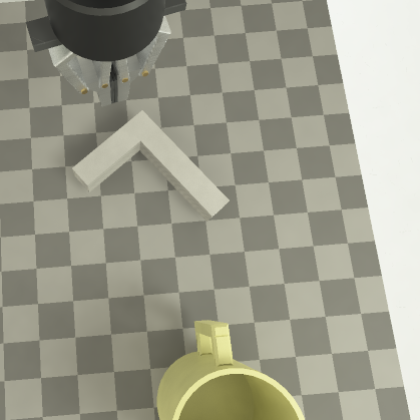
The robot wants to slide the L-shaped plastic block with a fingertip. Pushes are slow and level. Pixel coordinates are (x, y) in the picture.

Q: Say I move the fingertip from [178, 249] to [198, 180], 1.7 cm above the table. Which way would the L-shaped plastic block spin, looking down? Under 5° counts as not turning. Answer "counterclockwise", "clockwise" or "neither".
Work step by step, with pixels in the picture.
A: In the picture, it goes mostly up.
The center of mass is at [150, 163].
The push's line passes right of the center of mass.
Pushing up, right of the center of mass, turns it counterclockwise.
Answer: counterclockwise
